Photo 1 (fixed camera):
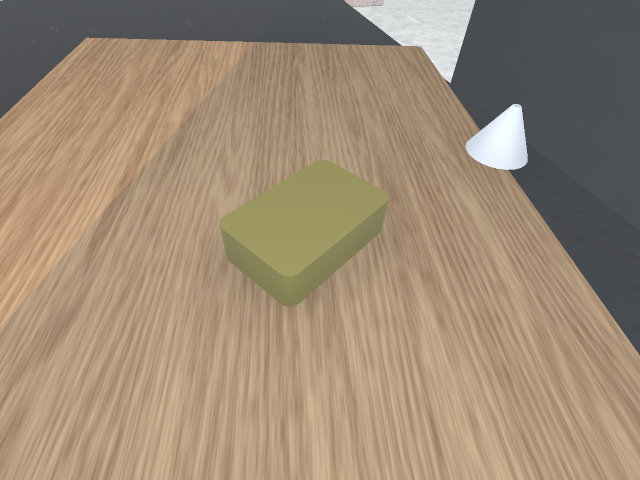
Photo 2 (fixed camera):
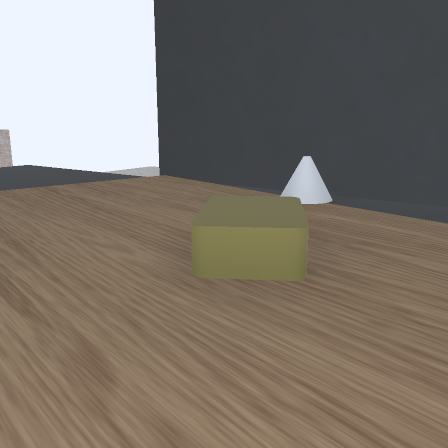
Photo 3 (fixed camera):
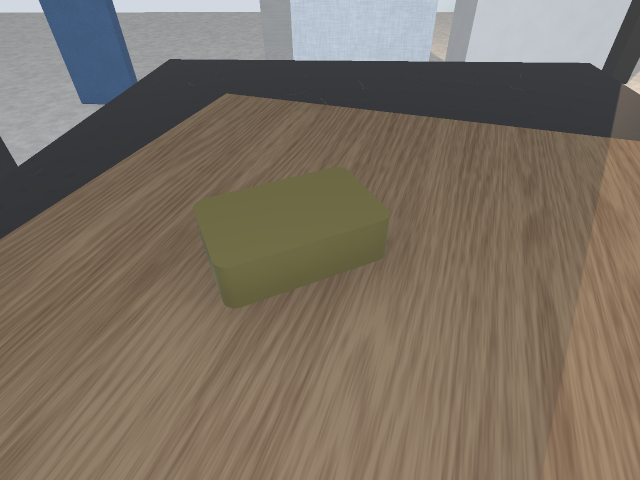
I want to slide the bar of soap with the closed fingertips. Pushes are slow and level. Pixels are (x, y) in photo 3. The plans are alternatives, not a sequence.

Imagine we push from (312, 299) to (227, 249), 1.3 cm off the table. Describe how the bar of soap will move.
It slides, and turns clockwise by about 35° (seen from above).

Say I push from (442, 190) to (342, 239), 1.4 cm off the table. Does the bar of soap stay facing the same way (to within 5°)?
No

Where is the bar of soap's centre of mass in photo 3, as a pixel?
(291, 229)

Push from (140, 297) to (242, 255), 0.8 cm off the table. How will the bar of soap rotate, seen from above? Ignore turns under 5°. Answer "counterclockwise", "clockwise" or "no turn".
no turn

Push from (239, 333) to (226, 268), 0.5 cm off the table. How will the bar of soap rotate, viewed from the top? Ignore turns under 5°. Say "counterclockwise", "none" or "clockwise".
clockwise

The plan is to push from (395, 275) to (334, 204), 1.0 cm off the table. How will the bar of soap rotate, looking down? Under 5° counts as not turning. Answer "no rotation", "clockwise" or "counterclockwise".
counterclockwise

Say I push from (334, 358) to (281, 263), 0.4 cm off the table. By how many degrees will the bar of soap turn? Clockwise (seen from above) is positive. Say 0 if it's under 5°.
14

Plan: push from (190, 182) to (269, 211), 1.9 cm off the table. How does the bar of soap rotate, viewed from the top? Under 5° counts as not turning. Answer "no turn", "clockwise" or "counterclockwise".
counterclockwise

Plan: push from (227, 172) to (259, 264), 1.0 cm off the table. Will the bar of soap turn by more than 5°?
Yes

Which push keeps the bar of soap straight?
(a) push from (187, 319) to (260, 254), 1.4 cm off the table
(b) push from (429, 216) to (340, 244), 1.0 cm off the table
(a)

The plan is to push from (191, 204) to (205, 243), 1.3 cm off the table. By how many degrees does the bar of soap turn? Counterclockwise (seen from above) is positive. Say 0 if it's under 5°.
21

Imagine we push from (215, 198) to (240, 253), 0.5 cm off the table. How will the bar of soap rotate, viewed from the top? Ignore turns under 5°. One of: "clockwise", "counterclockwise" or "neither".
counterclockwise

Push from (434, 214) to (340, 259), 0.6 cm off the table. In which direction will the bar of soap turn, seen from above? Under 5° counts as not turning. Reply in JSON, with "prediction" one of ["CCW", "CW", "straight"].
{"prediction": "CW"}
